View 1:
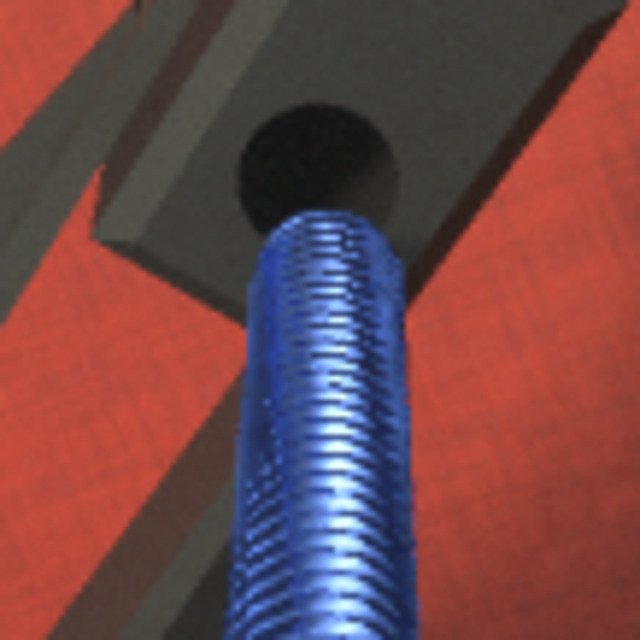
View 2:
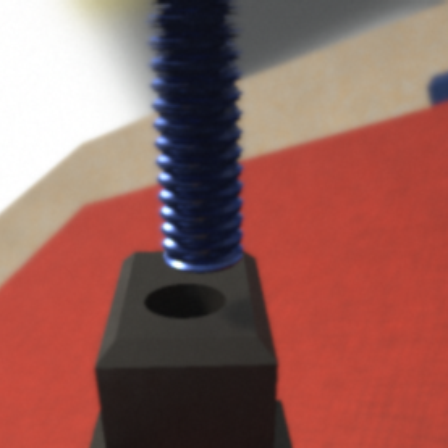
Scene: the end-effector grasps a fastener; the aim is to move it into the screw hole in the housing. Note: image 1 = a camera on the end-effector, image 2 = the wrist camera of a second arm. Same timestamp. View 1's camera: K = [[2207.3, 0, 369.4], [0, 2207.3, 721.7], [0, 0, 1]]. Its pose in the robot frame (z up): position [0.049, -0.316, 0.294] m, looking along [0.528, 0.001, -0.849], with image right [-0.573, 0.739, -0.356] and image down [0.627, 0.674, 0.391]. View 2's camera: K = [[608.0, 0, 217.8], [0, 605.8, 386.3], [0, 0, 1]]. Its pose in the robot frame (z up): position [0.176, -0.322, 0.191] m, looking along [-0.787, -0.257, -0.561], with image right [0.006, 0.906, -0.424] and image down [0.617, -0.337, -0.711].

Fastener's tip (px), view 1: [328, 277]
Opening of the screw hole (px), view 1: [317, 182]
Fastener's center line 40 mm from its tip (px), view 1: [322, 612]
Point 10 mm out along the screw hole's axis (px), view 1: [319, 243]
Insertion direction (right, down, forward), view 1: [-0.03, -0.59, 0.81]
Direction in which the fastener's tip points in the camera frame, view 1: [-0.01, -0.59, 0.81]
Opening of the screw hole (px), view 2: [185, 300]
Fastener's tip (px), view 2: [203, 258]
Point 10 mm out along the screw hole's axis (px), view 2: [182, 226]
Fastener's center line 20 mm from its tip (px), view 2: [195, 75]
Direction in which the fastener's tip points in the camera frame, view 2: [0.02, 0.83, 0.56]
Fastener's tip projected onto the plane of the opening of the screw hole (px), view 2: [204, 309]
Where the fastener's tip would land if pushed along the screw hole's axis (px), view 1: [326, 234]
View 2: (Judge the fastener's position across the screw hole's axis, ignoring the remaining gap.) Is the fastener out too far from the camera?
No
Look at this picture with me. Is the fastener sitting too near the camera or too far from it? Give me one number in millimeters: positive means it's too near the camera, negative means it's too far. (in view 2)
+2.9 mm
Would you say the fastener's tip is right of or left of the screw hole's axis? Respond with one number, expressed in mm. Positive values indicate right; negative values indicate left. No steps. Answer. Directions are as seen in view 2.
2.5
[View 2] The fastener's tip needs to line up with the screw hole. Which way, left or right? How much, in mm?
Left, 2.5 mm
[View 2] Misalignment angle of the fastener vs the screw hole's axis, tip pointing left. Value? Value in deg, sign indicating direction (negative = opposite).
-1
